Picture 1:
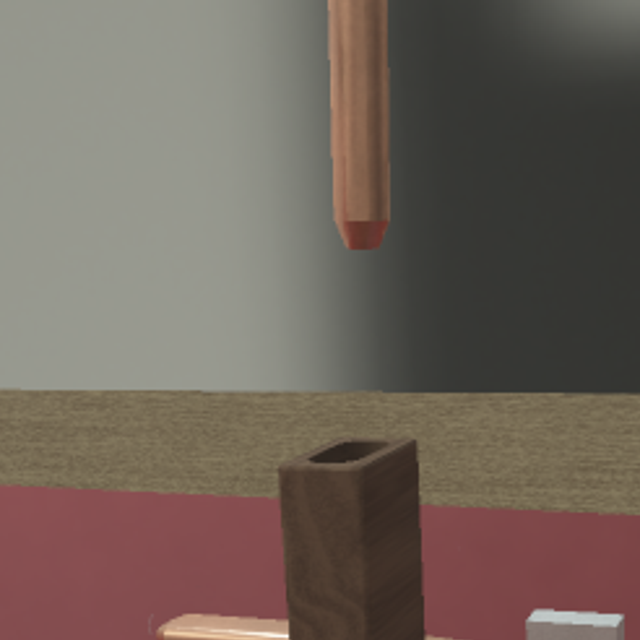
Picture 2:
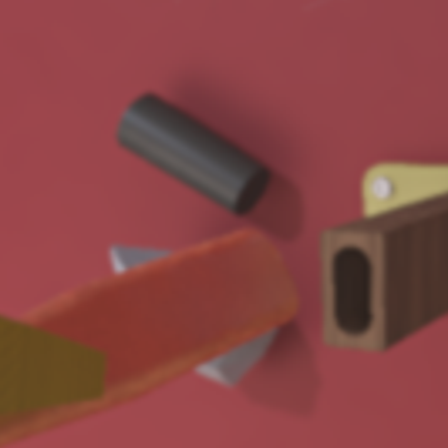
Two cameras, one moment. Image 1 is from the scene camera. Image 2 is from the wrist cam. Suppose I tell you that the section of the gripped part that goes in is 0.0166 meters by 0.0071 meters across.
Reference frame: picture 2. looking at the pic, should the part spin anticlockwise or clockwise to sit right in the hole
clockwise
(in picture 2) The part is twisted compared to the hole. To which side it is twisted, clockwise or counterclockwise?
Counterclockwise
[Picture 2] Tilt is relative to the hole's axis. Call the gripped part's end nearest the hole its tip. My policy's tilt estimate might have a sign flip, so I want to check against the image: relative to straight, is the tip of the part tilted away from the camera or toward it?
The tip is tilted away from the camera.
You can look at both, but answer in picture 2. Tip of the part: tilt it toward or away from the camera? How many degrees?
Toward, 2°
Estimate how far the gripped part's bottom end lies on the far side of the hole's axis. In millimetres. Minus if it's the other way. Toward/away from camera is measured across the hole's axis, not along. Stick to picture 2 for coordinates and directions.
-3.4
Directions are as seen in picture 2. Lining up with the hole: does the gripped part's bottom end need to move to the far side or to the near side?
Far side
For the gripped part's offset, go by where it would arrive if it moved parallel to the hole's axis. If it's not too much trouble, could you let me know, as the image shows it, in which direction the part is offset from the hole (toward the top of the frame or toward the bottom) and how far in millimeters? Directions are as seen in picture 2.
Toward the top of the frame, 8.5 mm
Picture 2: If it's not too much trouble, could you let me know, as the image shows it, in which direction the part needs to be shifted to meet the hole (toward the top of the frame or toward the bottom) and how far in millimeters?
Toward the bottom of the frame, 8.5 mm
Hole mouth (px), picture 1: (349, 451)
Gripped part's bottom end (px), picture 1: (362, 247)
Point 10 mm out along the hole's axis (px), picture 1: (345, 383)
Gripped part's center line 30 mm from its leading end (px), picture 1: (357, 24)
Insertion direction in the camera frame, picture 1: [0.06, 0.95, 0.30]
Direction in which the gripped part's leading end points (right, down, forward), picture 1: [0.04, 0.95, 0.32]
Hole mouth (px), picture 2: (352, 291)
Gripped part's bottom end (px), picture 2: (275, 270)
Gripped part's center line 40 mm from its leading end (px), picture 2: (139, 329)
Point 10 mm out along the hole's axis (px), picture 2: (328, 301)
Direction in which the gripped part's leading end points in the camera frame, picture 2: [0.57, -0.34, 0.75]
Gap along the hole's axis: 28.4 mm
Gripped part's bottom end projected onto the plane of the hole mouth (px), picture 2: (350, 243)
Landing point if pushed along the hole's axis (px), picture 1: (371, 440)
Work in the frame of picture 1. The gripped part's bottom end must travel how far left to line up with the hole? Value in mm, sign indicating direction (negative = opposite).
3.4
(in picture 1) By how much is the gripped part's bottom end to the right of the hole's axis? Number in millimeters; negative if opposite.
3.4
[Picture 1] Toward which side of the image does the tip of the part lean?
Left
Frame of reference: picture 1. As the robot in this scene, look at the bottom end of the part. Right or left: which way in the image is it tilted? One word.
left
